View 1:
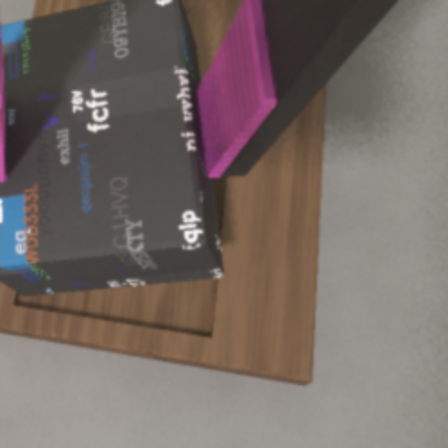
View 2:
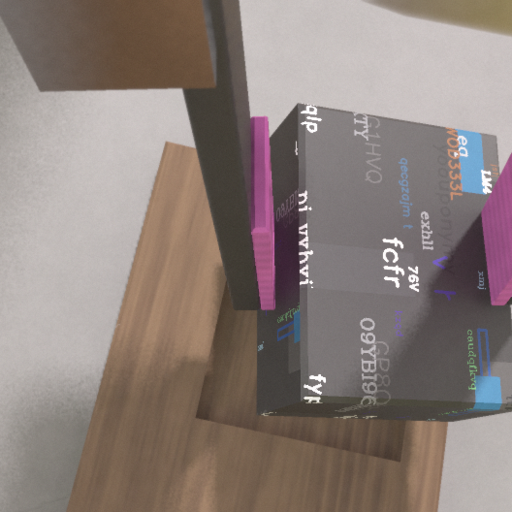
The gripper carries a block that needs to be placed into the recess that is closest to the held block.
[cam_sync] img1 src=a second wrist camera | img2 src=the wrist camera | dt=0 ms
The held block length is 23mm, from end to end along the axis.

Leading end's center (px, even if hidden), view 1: (113, 168)
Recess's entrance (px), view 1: (126, 203)
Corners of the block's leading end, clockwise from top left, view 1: (27, 82), (192, 50), (219, 274), (29, 292)
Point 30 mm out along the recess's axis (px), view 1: (119, 156)
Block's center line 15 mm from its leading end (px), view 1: (93, 139)
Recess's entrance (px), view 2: (321, 315)
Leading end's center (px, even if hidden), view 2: (352, 287)
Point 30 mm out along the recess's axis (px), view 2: (352, 273)
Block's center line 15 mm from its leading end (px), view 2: (387, 267)
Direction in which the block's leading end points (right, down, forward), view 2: [-0.33, 0.26, 0.90]
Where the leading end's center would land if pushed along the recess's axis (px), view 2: (328, 317)
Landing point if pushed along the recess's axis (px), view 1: (119, 201)
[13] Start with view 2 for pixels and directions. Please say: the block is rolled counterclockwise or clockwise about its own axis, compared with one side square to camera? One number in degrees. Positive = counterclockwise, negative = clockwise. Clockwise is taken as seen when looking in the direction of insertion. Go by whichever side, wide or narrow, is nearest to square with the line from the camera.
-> -31.4
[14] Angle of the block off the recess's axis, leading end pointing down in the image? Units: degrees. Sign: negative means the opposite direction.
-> -2.4
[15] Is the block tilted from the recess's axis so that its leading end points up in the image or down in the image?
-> Up
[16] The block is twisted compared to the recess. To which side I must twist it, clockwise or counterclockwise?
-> Clockwise
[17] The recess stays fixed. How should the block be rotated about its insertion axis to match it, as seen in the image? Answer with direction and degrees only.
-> clockwise 11.6 degrees
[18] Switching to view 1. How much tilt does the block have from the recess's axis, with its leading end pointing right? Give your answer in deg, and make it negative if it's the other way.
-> 10.9
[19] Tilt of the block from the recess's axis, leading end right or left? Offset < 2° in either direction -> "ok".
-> Right
